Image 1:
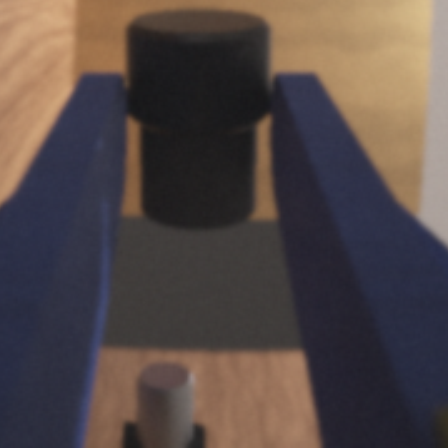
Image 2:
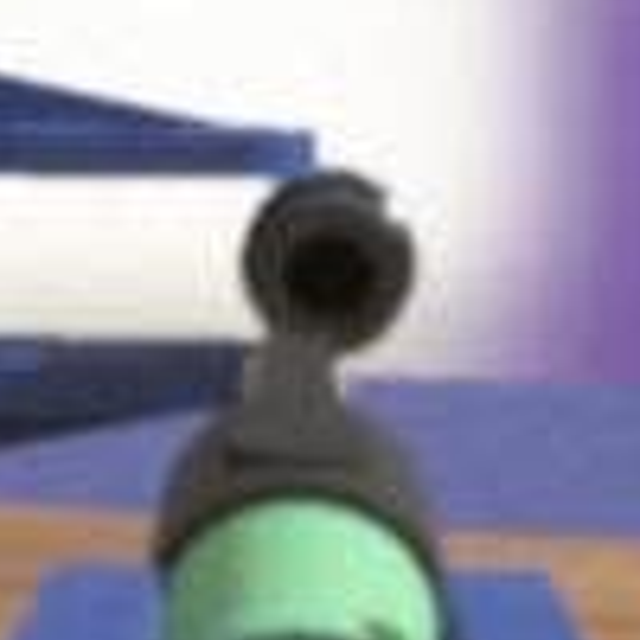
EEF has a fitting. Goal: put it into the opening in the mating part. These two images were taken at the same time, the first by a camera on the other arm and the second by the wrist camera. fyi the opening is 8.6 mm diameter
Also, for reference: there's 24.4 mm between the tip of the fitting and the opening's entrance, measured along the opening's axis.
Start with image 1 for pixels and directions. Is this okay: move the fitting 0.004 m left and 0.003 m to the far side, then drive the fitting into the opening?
No. That move goes the wrong way. Move the fitting 0.004 m right and 0.003 m to the far side. Then guide it straight in.

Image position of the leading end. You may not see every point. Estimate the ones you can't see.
(165, 375)

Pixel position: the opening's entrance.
(198, 206)

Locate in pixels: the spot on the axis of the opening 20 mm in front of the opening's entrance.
(198, 338)

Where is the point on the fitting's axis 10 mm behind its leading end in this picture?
(164, 429)

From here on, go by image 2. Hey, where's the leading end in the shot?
(293, 379)

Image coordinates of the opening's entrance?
(328, 281)

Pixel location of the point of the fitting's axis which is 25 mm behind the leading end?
(294, 462)

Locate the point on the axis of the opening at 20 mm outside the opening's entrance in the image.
(327, 318)

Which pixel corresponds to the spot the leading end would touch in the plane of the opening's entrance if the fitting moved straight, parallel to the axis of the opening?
(298, 328)

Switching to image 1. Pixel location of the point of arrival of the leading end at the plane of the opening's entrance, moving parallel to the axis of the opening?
(163, 214)
